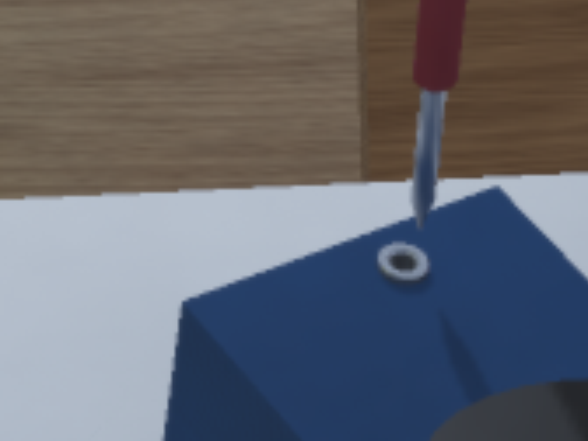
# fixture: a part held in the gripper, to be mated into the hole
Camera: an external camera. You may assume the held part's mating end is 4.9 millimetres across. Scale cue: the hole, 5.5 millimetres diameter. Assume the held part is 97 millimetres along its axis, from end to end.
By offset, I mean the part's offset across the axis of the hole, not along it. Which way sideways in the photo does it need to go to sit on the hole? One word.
left

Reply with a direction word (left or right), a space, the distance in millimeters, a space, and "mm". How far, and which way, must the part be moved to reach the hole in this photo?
left 1.9 mm

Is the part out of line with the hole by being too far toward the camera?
No

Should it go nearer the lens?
Yes

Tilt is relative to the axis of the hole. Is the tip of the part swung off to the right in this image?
Yes.
